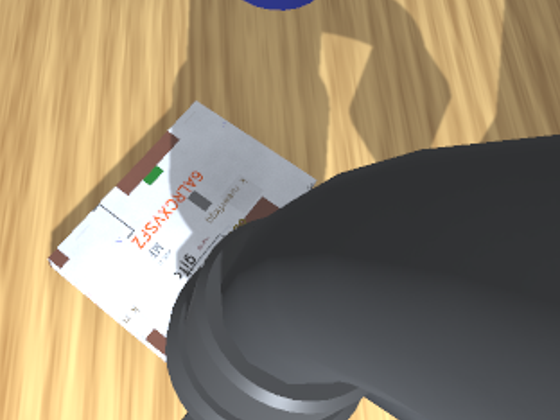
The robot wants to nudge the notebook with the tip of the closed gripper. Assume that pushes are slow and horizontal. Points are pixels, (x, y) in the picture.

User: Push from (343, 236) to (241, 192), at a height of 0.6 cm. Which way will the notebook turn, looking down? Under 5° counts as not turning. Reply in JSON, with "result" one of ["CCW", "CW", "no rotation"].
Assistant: {"result": "CCW"}
